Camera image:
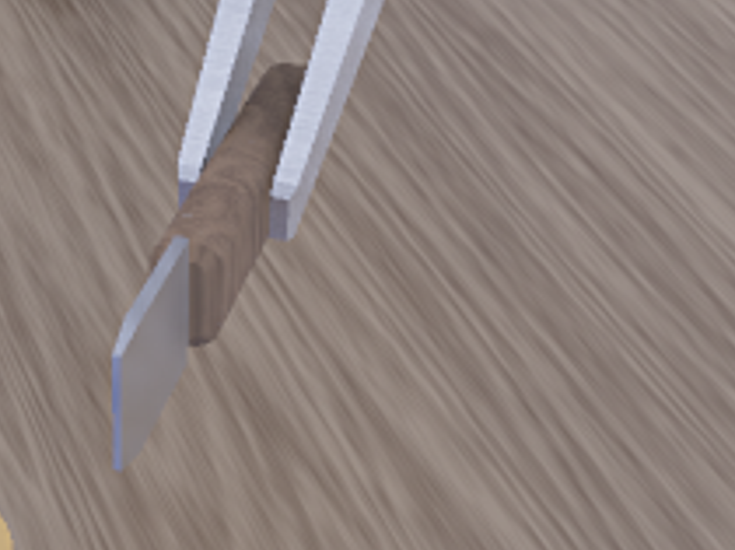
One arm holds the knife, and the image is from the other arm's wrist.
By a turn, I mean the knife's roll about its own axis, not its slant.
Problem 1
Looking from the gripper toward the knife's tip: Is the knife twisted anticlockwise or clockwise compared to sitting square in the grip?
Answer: clockwise
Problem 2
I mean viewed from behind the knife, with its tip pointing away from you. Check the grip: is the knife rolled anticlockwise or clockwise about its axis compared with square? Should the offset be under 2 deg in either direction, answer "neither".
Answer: clockwise
